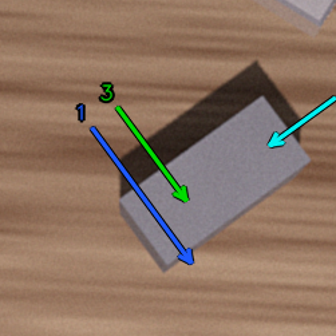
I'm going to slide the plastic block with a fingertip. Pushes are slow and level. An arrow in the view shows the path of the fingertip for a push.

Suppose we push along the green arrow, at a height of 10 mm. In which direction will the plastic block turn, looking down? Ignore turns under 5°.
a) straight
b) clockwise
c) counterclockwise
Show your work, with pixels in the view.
The push goes from (118, 108) to (185, 199).
In the view, it goes mostly down.
The center of mass is at (211, 188).
The push's line passes left of the center of mass.
Pushing down, left of the center of mass, turns it counterclockwise.
Answer: c
